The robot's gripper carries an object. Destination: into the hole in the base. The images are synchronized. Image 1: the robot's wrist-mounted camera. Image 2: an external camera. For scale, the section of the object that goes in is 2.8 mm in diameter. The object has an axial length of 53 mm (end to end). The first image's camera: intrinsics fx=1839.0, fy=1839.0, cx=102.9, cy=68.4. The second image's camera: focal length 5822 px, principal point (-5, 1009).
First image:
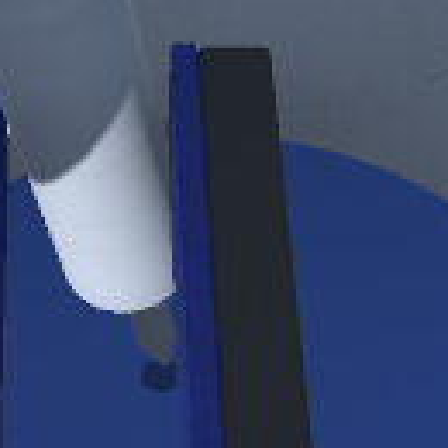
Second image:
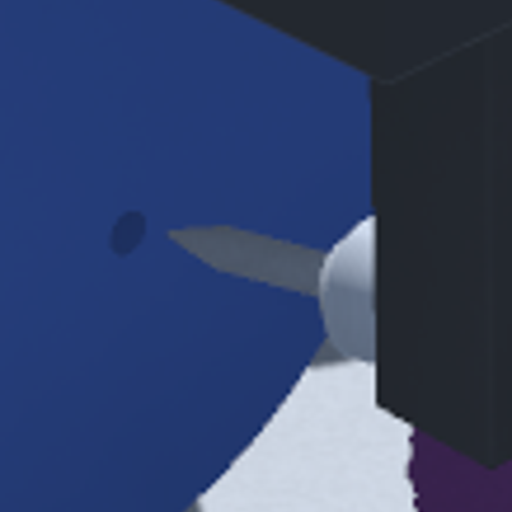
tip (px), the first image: (165, 363)
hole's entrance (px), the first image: (161, 375)
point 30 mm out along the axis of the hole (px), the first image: (171, 121)
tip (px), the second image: (169, 233)
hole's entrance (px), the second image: (128, 233)
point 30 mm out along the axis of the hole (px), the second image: (446, 407)
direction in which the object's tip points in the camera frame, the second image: [-0.76, -0.29, 0.58]
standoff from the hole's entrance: 4.3 mm
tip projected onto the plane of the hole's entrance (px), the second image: (125, 209)
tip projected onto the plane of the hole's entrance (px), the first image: (163, 395)
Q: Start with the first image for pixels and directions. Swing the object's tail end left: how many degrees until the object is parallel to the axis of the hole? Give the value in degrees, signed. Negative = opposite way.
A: -10
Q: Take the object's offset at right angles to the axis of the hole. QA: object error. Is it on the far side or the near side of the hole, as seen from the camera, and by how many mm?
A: Near side, 1.8 mm
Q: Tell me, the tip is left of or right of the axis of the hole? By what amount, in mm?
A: right, 0.3 mm
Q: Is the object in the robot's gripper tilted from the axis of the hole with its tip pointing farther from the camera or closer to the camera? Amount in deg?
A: farther, 6°
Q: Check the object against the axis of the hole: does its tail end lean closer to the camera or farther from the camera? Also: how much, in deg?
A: closer, 6°
